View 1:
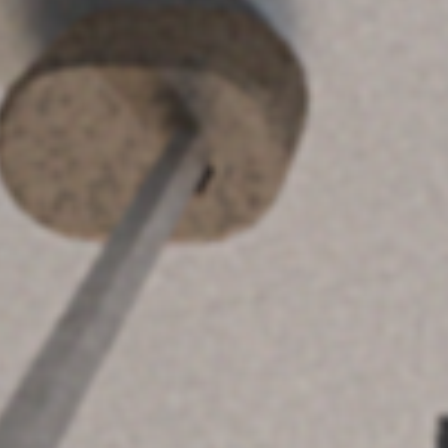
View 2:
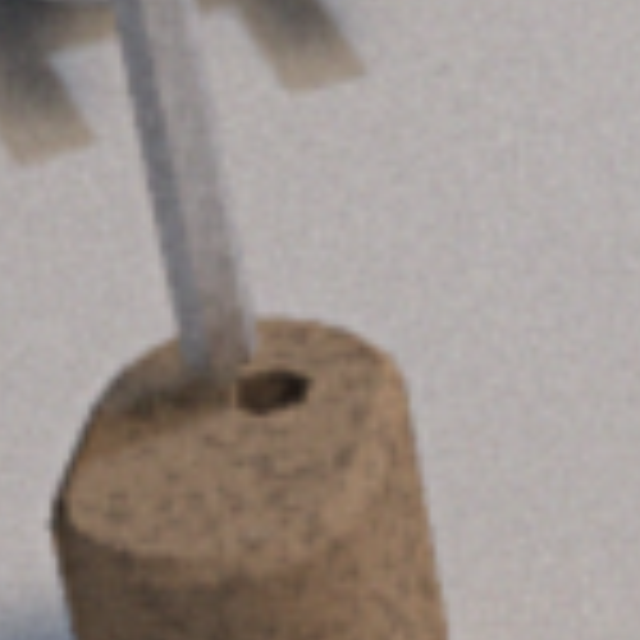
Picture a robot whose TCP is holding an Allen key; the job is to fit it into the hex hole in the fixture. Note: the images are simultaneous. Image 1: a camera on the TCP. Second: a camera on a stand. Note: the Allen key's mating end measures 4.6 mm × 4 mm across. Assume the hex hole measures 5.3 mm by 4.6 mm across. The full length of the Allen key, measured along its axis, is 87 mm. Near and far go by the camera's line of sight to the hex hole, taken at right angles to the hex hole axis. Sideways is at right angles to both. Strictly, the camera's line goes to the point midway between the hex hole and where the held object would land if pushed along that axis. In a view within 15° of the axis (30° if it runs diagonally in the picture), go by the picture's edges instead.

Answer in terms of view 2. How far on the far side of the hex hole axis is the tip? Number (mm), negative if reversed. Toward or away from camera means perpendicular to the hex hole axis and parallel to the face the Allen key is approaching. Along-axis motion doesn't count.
1.5
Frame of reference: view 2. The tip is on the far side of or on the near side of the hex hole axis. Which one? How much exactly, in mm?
1.5 mm to the far side
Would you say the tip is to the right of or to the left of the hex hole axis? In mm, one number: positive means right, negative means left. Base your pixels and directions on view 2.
-2.2
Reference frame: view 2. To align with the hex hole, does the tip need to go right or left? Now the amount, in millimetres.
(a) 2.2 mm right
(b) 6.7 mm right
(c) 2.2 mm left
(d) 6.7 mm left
a
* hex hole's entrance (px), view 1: (186, 170)
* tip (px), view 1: (190, 150)
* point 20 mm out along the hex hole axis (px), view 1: (144, 246)
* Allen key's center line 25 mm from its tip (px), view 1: (134, 246)
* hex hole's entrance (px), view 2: (268, 391)
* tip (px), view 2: (221, 355)
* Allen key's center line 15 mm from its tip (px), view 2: (176, 123)
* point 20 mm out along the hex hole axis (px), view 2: (210, 81)
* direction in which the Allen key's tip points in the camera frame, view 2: [0.08, 0.80, 0.59]
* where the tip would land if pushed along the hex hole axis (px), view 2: (227, 384)
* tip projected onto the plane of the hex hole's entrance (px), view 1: (193, 143)
